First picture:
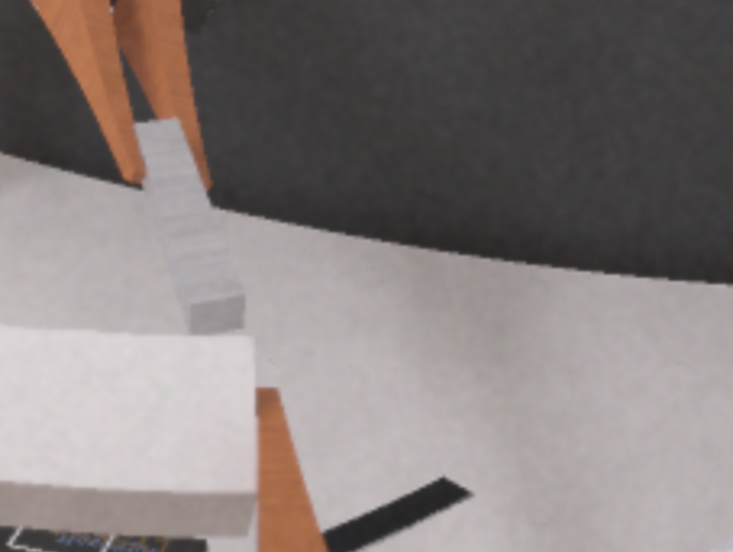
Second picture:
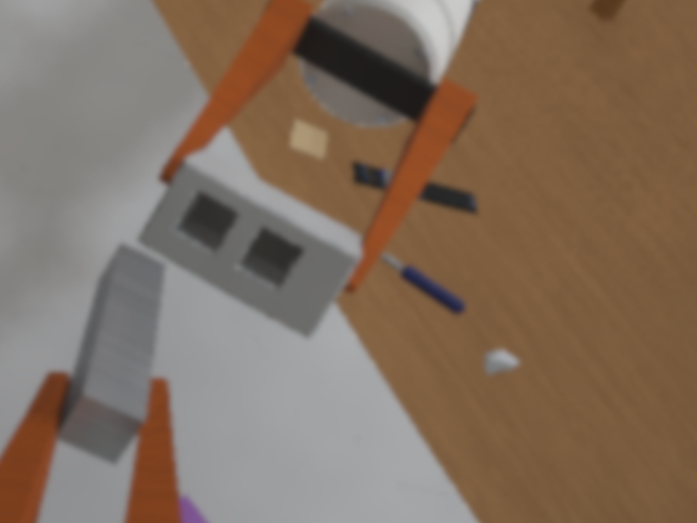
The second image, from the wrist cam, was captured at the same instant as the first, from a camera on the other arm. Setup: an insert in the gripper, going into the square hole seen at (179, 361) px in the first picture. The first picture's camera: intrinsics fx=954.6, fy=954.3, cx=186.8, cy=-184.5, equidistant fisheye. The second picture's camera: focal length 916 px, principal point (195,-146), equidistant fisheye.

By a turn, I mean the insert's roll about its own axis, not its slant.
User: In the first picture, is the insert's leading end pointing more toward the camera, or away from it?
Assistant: toward
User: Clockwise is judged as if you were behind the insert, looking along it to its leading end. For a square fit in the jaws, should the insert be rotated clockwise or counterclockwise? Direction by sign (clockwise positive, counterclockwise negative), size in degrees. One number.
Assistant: -27
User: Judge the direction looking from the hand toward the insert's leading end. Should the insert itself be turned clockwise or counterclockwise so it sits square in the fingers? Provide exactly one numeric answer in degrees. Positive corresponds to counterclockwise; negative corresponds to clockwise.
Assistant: 27
